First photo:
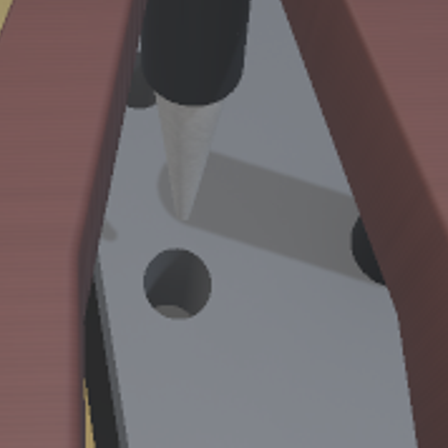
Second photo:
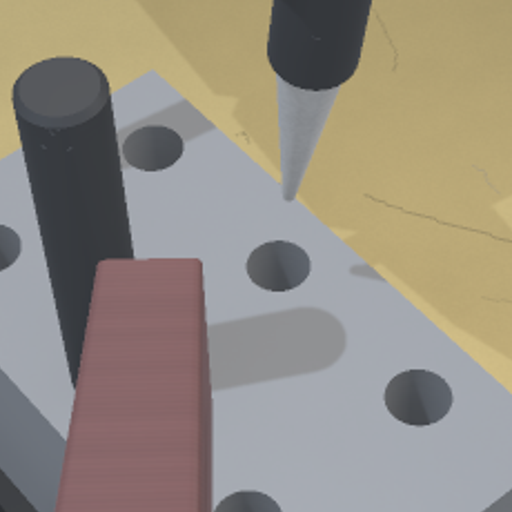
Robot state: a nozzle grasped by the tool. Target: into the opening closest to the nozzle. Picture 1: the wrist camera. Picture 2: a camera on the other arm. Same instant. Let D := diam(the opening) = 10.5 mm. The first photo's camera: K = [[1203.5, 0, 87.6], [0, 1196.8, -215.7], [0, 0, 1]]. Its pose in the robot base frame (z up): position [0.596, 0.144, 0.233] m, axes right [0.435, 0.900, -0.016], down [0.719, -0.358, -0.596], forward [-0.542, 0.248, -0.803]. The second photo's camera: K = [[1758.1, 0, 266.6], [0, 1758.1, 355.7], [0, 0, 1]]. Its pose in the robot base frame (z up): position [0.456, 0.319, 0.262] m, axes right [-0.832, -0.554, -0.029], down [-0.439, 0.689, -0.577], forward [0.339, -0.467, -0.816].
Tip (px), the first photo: (183, 213)
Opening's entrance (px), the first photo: (177, 283)
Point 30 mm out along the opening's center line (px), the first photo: (187, 225)
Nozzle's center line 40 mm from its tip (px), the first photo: (193, 46)
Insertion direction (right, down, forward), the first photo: [0.02, 0.60, 0.80]
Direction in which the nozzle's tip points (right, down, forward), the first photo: [0.02, 0.74, 0.67]
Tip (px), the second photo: (288, 195)
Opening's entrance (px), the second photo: (278, 265)
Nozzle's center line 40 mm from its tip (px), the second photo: (315, 37)
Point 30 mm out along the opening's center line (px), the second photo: (273, 140)
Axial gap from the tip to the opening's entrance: 21 mm
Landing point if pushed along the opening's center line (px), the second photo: (291, 282)
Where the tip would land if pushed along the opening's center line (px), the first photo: (176, 256)

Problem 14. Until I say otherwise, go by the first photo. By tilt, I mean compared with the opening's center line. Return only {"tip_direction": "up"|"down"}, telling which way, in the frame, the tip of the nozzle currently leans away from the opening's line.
{"tip_direction": "down"}

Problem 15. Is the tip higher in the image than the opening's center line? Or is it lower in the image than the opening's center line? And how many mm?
Higher, 4 mm

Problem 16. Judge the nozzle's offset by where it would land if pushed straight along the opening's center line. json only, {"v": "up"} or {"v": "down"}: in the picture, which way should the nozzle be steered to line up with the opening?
{"v": "down"}
